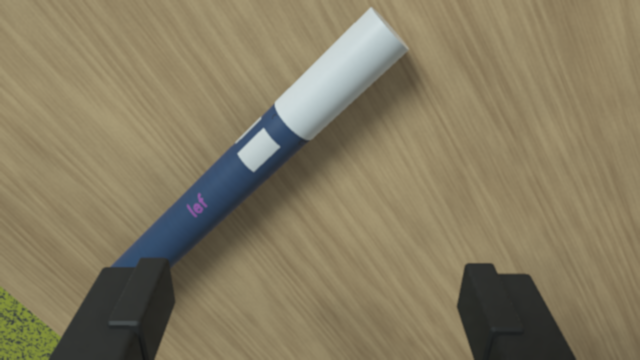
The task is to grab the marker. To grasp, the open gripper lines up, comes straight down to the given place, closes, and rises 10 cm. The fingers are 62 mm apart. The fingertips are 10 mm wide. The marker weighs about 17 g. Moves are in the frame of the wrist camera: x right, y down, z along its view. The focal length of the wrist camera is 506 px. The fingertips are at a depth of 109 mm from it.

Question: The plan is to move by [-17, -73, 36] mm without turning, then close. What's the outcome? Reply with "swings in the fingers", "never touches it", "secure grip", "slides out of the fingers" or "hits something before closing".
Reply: hits something before closing

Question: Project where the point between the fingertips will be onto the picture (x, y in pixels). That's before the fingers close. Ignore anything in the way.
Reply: [256, 3]

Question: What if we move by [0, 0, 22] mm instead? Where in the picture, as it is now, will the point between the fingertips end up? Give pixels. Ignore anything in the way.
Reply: [317, 266]

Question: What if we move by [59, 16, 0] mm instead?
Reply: [587, 358]

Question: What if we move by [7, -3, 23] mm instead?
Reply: [342, 254]
